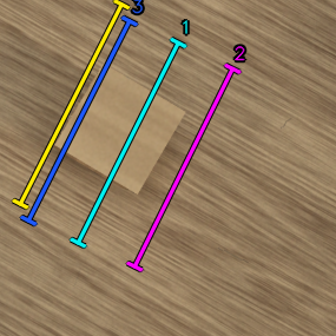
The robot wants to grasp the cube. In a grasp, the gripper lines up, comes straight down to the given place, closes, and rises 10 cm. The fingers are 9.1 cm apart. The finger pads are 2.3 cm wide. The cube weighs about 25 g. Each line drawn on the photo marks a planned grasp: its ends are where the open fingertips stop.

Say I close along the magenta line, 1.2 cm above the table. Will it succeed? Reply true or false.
false
